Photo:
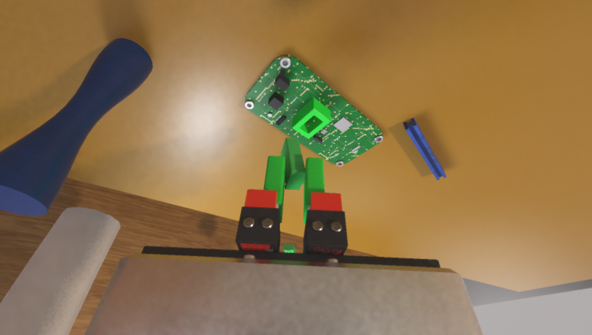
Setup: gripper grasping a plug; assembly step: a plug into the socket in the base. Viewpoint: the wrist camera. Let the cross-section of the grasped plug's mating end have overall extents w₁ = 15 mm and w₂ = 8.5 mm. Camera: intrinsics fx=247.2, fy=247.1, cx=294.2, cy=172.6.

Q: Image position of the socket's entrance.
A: [311, 124]
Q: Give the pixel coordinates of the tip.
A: [289, 146]
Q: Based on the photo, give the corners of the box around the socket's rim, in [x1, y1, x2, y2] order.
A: [299, 115, 323, 134]
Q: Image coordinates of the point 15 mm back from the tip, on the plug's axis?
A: [292, 163]
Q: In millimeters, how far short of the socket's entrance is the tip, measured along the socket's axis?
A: 22.8 mm
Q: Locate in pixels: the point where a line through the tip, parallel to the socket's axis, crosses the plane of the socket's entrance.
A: [291, 123]
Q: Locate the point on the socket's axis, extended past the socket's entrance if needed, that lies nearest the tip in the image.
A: [311, 148]
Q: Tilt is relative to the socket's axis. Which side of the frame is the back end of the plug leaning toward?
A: Right
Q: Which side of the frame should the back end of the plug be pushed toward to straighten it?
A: Left
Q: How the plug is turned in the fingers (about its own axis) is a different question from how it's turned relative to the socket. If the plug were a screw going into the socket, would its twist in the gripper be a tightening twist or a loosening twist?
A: It would be a tightening twist of 14 degrees.
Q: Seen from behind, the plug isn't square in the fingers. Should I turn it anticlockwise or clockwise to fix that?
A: anticlockwise
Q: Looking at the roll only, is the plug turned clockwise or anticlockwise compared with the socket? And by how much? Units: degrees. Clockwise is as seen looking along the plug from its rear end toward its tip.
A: 25° anticlockwise
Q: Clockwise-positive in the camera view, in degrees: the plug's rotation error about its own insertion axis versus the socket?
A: -25°
